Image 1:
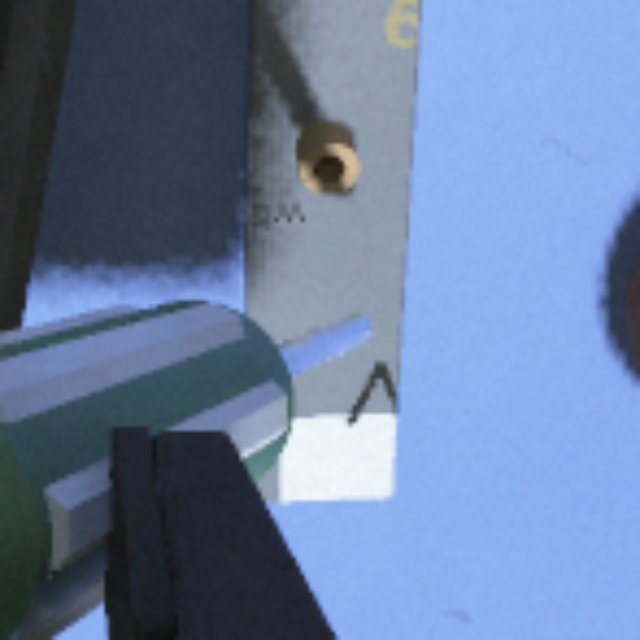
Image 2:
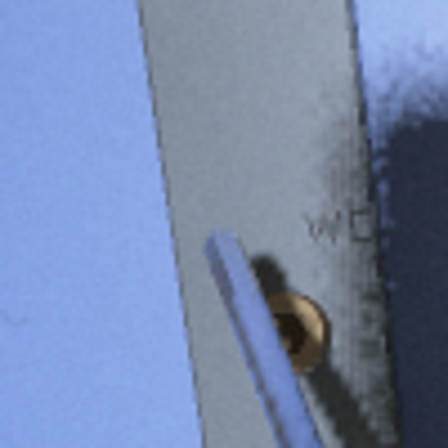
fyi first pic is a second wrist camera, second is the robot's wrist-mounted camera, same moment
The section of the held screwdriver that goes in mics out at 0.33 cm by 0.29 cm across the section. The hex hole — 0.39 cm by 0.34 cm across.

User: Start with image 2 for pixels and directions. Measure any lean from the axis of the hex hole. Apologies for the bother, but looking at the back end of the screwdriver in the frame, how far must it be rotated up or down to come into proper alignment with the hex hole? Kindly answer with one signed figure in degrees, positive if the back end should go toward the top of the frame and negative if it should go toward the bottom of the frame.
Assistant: +28°
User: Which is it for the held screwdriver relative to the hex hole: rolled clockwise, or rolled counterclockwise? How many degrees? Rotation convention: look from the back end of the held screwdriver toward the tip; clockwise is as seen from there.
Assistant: Hard to tell from this view: somewhere between 20 degrees clockwise and 9 degrees counterclockwise. I'd look again from closer, or from another side.
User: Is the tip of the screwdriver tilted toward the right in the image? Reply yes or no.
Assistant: no
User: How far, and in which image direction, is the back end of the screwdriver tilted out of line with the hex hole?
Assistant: 18° to the right
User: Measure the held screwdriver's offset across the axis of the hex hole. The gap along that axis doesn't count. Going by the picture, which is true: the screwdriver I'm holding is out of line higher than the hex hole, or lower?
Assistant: higher
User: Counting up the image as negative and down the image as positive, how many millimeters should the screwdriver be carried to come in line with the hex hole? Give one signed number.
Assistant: +6.8 mm
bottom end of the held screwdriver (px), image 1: (358, 327)
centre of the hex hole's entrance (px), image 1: (329, 169)
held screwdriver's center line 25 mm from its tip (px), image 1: (318, 345)
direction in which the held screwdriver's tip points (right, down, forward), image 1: [0.32, -0.09, 0.94]
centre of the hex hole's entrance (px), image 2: (286, 333)
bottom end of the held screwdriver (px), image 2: (222, 246)
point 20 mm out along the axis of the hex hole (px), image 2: (245, 337)
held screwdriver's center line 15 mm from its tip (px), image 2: (260, 344)
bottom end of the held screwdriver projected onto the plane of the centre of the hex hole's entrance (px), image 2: (271, 250)
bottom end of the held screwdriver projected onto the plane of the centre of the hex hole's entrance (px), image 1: (331, 221)
